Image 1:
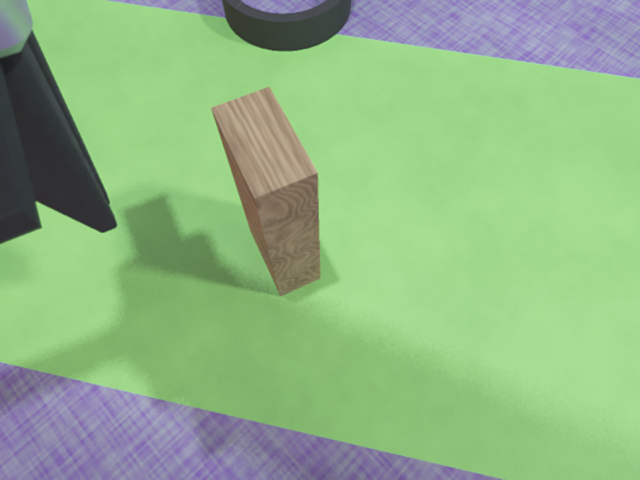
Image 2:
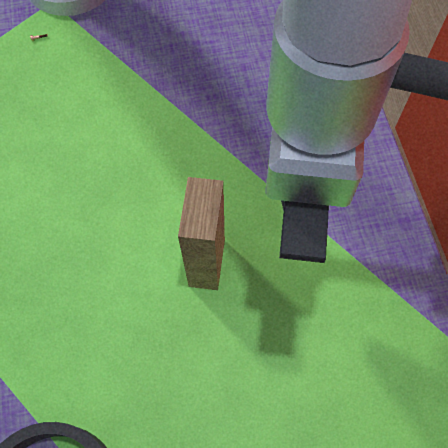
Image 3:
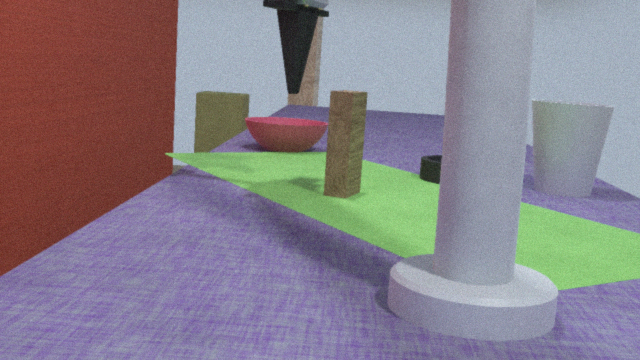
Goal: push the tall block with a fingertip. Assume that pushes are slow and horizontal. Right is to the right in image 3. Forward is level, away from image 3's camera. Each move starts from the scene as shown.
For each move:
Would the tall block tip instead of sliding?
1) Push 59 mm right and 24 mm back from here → Yes
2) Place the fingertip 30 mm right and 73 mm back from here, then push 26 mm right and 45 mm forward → Yes
